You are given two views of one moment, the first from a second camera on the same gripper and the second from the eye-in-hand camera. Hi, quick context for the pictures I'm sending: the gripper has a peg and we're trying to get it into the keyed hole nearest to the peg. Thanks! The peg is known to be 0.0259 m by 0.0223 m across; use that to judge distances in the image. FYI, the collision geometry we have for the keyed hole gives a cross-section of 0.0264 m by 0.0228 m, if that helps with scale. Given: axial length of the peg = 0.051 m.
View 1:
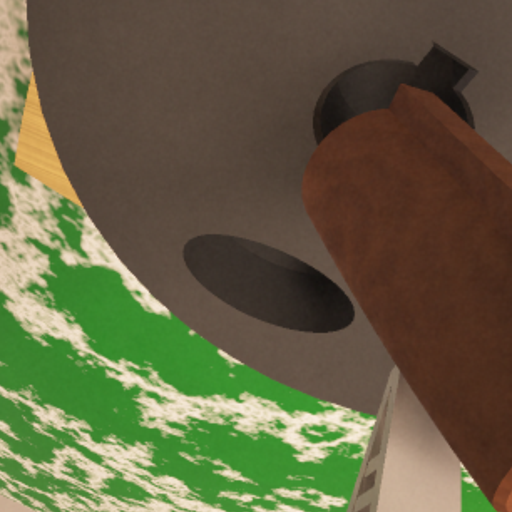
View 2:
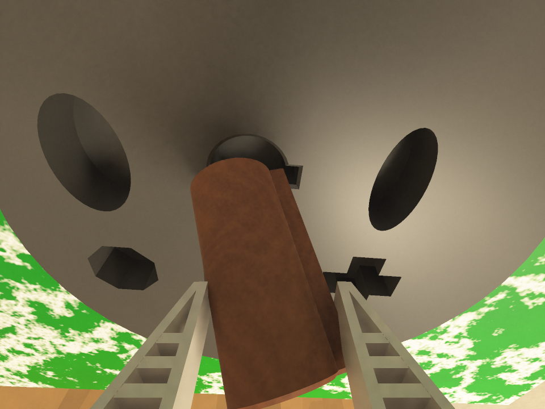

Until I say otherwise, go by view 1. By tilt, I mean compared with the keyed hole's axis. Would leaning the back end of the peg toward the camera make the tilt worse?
Yes
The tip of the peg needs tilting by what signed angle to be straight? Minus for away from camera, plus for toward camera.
+8°
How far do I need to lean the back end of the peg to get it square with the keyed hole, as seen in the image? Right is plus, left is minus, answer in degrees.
-29°
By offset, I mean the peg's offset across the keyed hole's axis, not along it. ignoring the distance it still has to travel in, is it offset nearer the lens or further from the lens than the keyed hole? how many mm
further from the lens, 3.7 mm
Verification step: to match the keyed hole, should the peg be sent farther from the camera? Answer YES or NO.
NO
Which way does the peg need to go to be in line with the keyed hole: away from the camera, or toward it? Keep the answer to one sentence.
It needs to go toward the camera.
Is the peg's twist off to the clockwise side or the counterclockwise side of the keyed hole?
counterclockwise
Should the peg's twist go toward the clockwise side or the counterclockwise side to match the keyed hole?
clockwise
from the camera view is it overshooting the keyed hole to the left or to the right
to the left
